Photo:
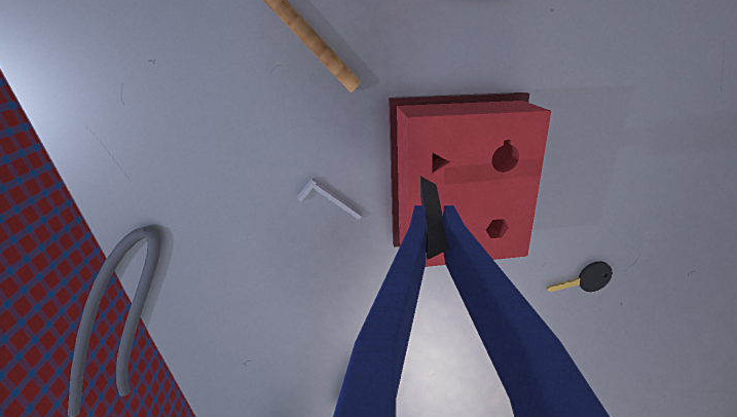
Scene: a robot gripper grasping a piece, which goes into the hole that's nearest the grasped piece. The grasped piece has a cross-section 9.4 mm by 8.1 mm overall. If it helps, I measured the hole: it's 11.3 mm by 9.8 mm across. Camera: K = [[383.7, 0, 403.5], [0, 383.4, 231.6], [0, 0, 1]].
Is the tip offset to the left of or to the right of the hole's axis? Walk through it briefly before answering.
Tip at [425, 184], hole at [438, 163]
Gap along the axis ≈ 8.6 mm
Pushed straight in, it lands at [422, 178]
Its miss has a component of 15.9 px left
Scale that way ≈ 1.84 px/mm
Offset = 15.9 / 1.84 = 8.6 mm
Final answer: left

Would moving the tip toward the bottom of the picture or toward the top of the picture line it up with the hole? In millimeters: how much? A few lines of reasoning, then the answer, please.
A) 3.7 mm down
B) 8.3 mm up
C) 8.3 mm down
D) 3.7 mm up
Tip at [425, 184], hole at [438, 163]
Gap along the axis ≈ 8.6 mm
Pushed straight in, it lands at [422, 178]
Its miss has a component of 15.0 px toward the bottom of the picture
Scale that way ≈ 1.81 px/mm
Offset = 15.0 / 1.81 = 8.3 mm
Final answer: B

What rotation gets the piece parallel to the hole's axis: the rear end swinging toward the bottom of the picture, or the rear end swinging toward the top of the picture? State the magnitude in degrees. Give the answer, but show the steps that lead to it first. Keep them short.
Tip at [425, 184]
50 mm back along its center line: [432, 229]
If it were straight, that would be at [453, 228]
The difference has a component of 1.0 px toward the bottom of the picture
At about 2.23 px/mm, that's 1.0 / 2.23 = 0.4 mm
Its rear end leans asin(0.4 / 50) = 0° that way
Final answer: 0°

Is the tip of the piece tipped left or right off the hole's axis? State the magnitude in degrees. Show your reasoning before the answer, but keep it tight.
Tip at [425, 184]
50 mm back along its center line: [432, 229]
If it were straight, that would be at [453, 228]
The difference has a component of 20.7 px left
At about 2.44 px/mm, that's 20.7 / 2.44 = 8.5 mm
Its rear end leans asin(8.5 / 50) = 10° that way, so its tip points right
Final answer: 10° right
